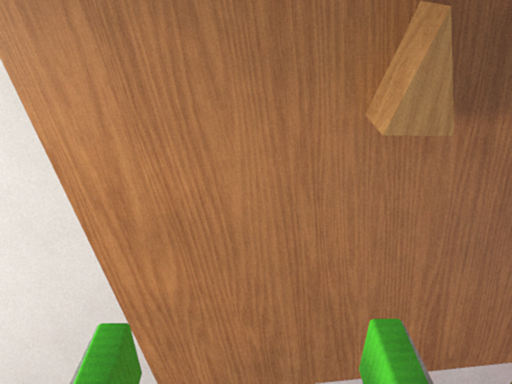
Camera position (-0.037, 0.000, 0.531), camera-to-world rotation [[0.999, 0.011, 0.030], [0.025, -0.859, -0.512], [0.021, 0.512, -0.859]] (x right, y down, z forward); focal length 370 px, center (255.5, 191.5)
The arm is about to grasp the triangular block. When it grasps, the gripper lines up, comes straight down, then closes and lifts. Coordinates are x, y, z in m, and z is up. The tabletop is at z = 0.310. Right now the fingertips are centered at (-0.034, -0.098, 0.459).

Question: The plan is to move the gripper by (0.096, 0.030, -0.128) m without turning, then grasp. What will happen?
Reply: It's held firmly, and lifts cleanly.

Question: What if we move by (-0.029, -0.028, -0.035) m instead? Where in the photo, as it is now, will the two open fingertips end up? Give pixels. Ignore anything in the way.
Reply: (97, 318) and (261, 316)

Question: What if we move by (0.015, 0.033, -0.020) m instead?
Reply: (187, 220) and (412, 217)

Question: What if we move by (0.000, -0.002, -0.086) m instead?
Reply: (181, 202) and (317, 201)

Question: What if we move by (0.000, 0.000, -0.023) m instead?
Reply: (153, 292) and (346, 289)
